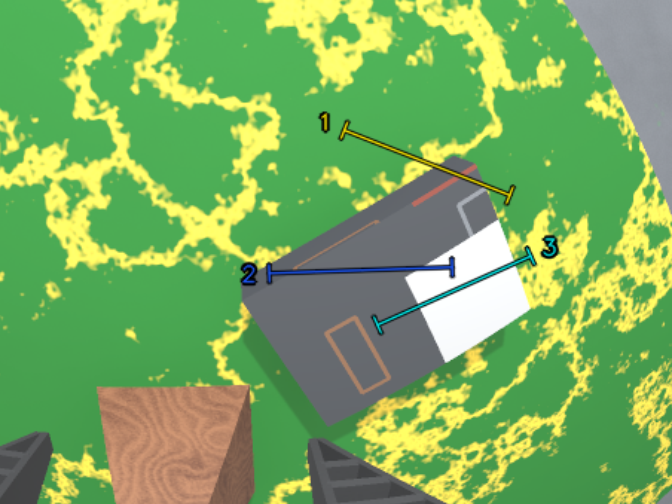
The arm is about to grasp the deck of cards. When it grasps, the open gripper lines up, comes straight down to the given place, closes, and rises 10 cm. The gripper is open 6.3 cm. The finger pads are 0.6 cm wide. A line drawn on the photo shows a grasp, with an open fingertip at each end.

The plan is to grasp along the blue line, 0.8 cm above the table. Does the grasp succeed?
No.
